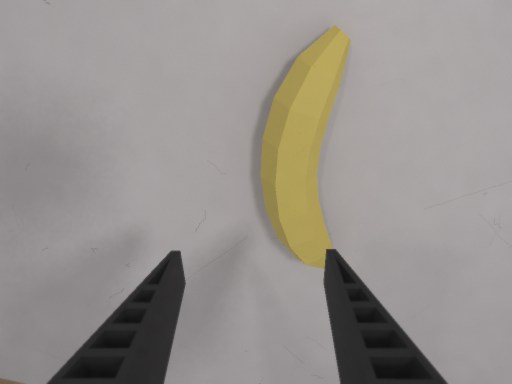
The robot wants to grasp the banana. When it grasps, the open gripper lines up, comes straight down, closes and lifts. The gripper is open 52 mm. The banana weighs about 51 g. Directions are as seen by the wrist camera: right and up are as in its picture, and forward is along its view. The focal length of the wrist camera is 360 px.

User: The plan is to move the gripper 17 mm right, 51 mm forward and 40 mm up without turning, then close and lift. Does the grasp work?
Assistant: Yes.

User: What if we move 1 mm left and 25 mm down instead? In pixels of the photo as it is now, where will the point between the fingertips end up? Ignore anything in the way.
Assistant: (251, 335)

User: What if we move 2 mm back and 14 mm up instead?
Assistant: (253, 227)
